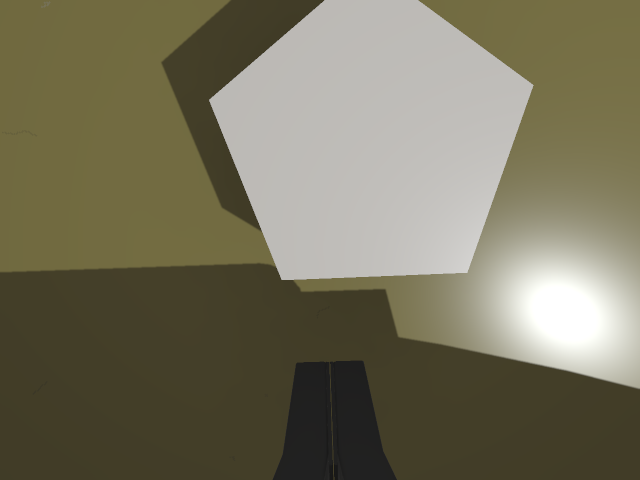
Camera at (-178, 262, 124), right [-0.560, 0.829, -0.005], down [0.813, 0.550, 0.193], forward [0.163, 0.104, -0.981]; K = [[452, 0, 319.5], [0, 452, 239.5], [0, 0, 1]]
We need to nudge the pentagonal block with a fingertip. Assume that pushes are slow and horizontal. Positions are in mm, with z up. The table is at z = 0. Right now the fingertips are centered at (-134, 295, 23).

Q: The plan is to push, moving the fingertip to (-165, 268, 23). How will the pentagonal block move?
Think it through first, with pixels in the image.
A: The push goes from (330, 381) to (309, 212).
In the image, it goes mostly up.
The center of mass is at (364, 147).
The push's line passes left of the center of mass.
Pushing up, left of the center of mass, turns it clockwise.
Answer: It slides, and turns clockwise by about 10° (seen from above).

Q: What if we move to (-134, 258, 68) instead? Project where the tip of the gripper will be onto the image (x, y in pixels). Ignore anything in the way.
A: (112, 406)

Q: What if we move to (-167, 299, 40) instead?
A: (443, 306)

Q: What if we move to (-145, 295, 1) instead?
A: (351, 314)

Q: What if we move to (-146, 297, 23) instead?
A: (366, 348)

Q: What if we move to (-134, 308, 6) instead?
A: (367, 374)
